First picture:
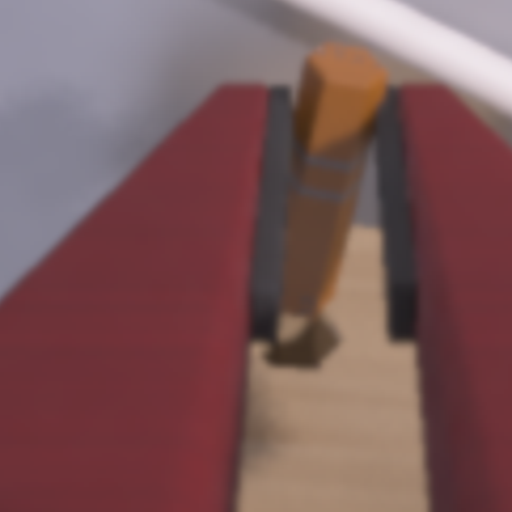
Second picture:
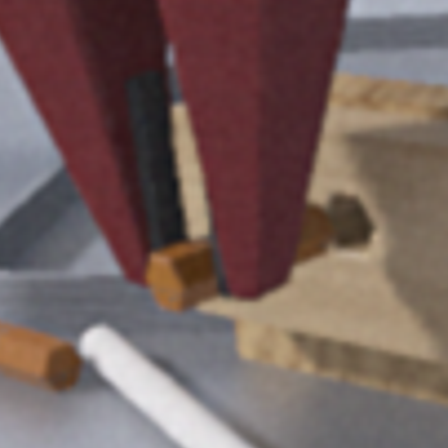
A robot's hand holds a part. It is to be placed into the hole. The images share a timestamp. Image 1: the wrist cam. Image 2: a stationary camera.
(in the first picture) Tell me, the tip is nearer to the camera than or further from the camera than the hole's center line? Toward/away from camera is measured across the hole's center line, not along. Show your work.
The first picture: tip at [293, 293], hole at [294, 334]
The second picture: tip at [316, 225], hole at [347, 225]
Let g be the gap along the axis, d the offset away from the first picture's camera, and s the offset to the right in the first picture
s ≈ -0.5 mm
In the first picture it looks 3.7 mm out along the axis: 0.75 g + 0.66 d = 3.7
In the second picture it looks -1.7 mm across the axis (down is positive): 0.9 d - 0.44 s = -1.7
Solving: g = 6.8 mm, d = -2.1 mm
=> Nearer
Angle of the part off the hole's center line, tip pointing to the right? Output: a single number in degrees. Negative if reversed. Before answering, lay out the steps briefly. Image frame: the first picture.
Tip at [293, 293]
20 mm back along its center line: [333, 122]
If it were straight, that would be at [309, 120]
The difference has a component of 23.7 px to the right
At about 10.13 px/mm, that's 23.7 / 10.13 = 2.3 mm
Its rear end leans asin(2.3 / 20) = 7° that way, so its tip points to the left
=> -7
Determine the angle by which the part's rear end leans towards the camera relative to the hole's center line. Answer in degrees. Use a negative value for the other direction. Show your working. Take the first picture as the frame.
Tip at [293, 293]
20 mm back along its center line: [333, 122]
If it were straight, that would be at [309, 120]
The difference has a component of 1.6 px further from the camera
At about 5.68 px/mm, that's 1.6 / 5.68 = 0.3 mm
Its rear end leans asin(0.3 / 20) = 1° that way, so its tip points nearer to the camera
=> -1
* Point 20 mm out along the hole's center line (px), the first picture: [309, 169]
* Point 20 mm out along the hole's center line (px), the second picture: [251, 268]
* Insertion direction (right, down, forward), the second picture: [0.58, -0.36, 0.73]
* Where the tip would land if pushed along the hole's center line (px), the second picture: [348, 211]
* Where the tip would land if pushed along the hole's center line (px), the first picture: [288, 349]
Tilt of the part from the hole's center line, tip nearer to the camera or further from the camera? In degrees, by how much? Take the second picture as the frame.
Nearer, 6°
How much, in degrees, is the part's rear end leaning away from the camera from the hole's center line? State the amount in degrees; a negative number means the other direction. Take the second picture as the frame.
6
